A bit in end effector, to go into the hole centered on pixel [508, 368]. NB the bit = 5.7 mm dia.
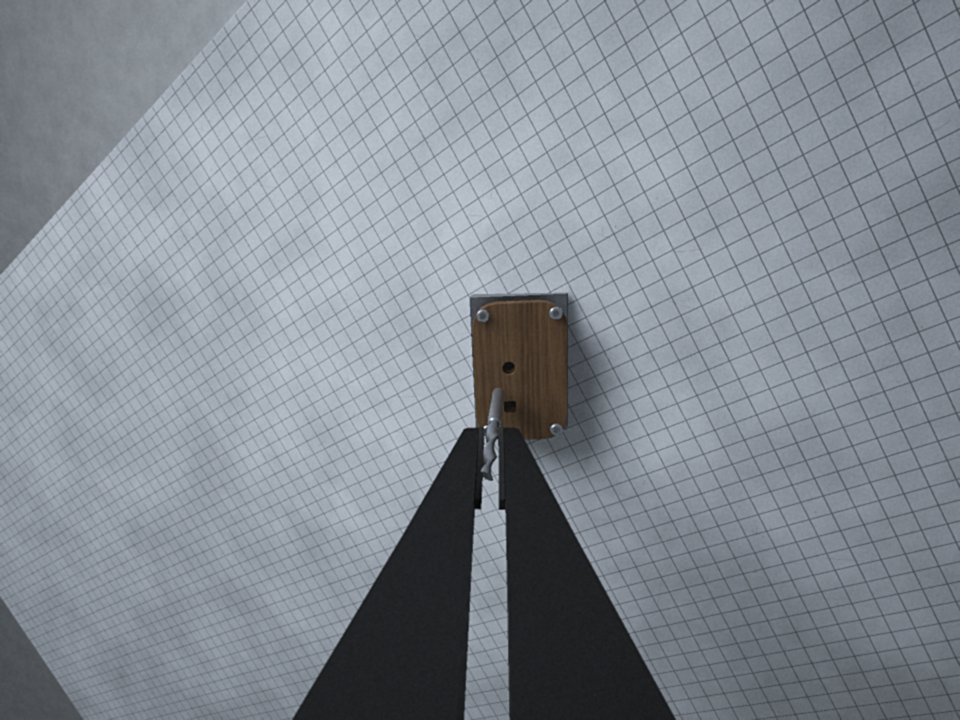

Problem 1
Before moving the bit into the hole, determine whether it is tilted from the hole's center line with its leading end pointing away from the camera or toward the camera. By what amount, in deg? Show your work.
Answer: Leading end at (498, 392)
50 mm back along its center line: (489, 457)
If it were straight, that would be at (497, 434)
The difference has a component of 24.1 px away from the camera
At about 2.49 px/mm, that's 24.1 / 2.49 = 9.7 mm
Its rear end leans asin(9.7 / 50) = 11° that way, so its leading end points toward the camera
So: toward, 11°
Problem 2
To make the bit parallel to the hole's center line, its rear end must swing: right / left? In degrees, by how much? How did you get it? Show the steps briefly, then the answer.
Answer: Leading end at (498, 392)
50 mm back along its center line: (489, 457)
If it were straight, that would be at (497, 434)
The difference has a component of 8.7 px left
At about 2.69 px/mm, that's 8.7 / 2.69 = 3.2 mm
Its rear end leans asin(3.2 / 50) = 4° that way, so its leading end points right
So: right, 4°
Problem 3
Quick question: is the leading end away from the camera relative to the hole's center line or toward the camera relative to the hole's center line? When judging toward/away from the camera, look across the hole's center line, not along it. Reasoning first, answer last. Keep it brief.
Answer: Leading end at (498, 392), hole at (508, 368)
Gap along the axis ≈ 3.1 mm
Pushed straight in, it lands at (498, 390)
Its miss has a component of 22.3 px away from the camera
Scale that way ≈ 2.01 px/mm
Offset = 22.3 / 2.01 = 11.1 mm
So: away
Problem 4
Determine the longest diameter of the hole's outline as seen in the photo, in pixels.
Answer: 13 px
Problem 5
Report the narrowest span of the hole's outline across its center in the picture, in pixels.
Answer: 12 px
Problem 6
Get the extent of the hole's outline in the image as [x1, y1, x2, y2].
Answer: [502, 362, 515, 374]
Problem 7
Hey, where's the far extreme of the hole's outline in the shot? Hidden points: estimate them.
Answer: (508, 374)
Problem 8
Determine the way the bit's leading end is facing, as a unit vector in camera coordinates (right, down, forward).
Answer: [0.11, -0.42, 0.90]
